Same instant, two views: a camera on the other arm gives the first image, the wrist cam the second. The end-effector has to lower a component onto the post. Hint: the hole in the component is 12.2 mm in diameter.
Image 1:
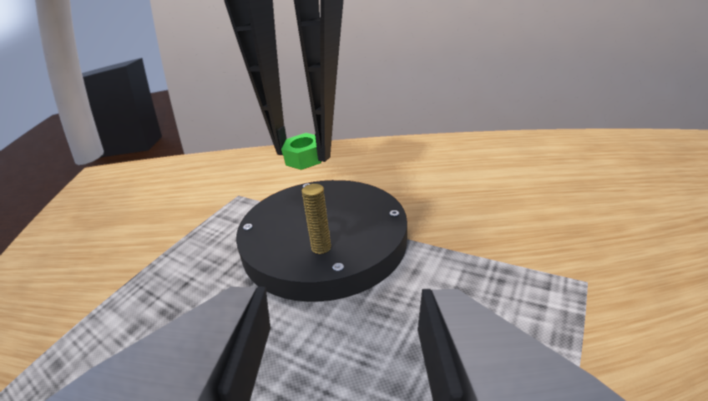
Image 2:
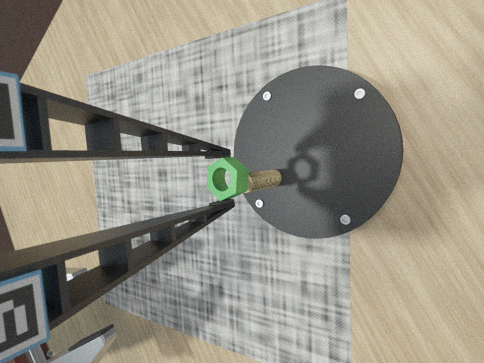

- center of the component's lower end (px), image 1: [305, 159]
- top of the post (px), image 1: [312, 188]
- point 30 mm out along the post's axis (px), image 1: [305, 137]
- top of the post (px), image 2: [243, 183]
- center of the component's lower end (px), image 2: [233, 177]
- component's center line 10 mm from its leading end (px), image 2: [221, 179]
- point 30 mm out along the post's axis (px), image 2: [212, 189]
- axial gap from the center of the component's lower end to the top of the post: 15.2 mm
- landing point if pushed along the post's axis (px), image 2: [248, 175]
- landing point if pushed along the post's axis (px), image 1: [308, 184]

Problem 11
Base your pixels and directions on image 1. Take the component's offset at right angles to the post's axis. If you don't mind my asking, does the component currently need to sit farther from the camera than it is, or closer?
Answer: closer

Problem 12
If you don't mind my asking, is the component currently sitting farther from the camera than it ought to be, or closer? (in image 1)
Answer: farther

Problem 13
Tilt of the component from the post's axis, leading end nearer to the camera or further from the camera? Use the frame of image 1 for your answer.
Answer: further

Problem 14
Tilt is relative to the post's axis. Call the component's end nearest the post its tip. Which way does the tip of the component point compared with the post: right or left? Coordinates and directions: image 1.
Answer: Right

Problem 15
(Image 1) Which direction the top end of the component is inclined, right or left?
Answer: It is inclined to the left.
